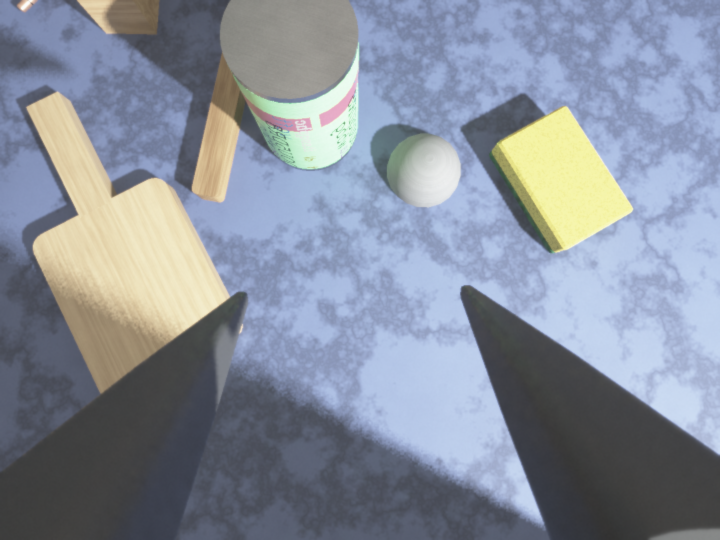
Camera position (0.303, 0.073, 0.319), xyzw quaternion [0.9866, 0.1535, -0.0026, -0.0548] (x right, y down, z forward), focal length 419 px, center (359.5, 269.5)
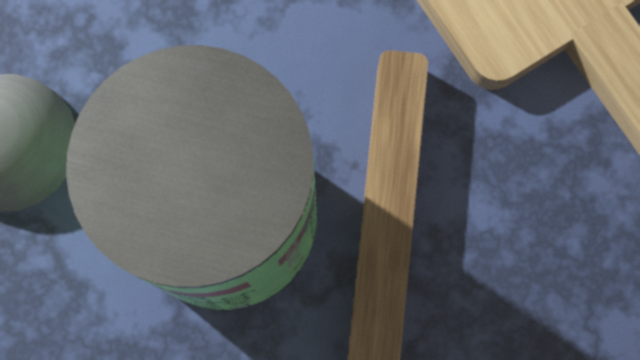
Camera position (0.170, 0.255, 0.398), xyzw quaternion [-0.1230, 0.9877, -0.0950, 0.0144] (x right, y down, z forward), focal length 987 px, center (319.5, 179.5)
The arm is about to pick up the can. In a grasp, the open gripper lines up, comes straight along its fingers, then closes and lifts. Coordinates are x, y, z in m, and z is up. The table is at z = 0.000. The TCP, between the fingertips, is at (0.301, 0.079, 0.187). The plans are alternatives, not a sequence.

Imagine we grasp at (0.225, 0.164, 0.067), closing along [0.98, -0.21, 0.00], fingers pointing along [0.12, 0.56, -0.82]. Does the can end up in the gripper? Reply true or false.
false

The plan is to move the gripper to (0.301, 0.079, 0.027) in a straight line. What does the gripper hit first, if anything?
Nothing

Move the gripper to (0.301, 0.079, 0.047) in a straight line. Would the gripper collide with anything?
No
